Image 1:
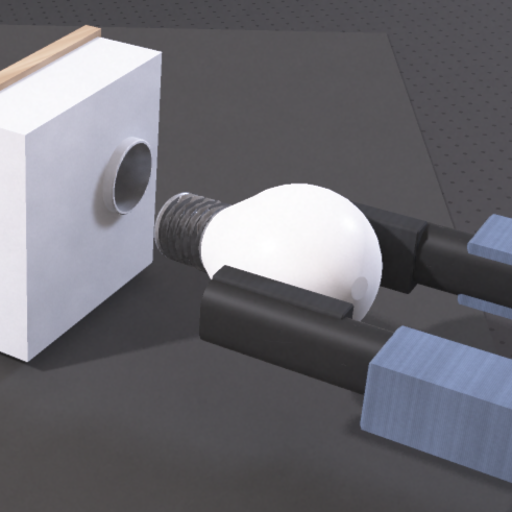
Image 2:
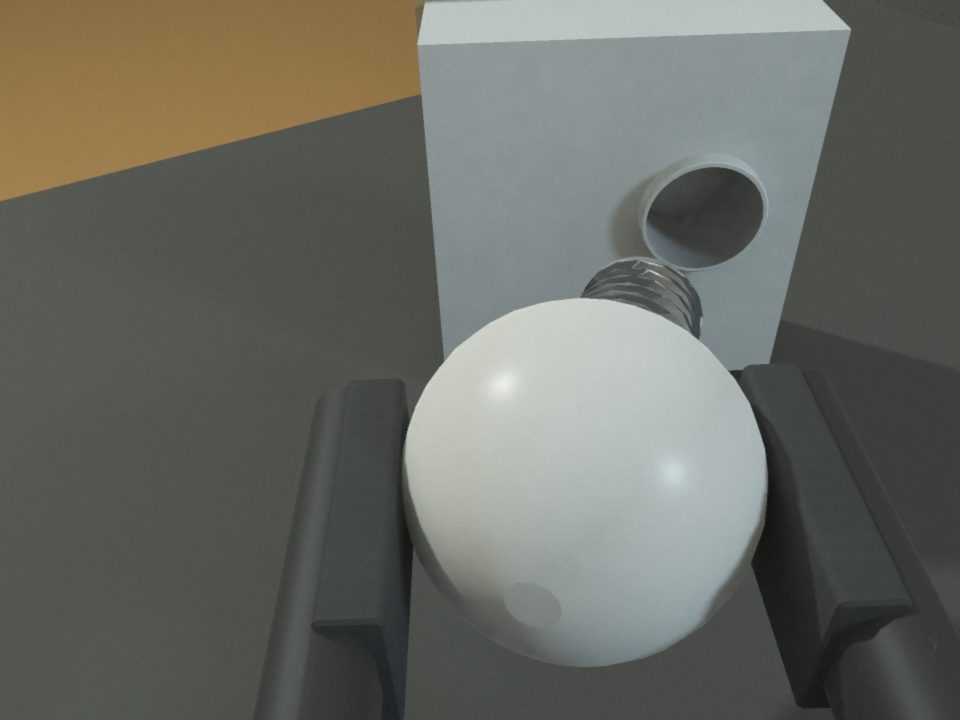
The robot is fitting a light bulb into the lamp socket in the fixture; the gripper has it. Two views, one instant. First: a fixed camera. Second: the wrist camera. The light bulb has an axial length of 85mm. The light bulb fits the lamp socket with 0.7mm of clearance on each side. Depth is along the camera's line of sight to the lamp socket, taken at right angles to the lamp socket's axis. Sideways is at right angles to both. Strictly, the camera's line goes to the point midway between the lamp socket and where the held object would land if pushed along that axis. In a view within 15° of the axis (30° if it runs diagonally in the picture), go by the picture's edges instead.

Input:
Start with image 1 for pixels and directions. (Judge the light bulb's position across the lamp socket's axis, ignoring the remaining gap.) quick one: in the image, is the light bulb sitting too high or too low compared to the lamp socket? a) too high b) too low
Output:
b
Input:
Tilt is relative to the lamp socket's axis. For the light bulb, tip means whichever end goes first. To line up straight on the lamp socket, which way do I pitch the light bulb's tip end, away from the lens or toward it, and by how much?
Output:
Toward the lens, 20°
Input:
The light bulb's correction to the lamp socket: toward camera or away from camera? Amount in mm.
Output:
Away from camera, 15 mm.
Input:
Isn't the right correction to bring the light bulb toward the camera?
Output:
No
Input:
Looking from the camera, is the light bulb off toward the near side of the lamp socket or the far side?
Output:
Near side
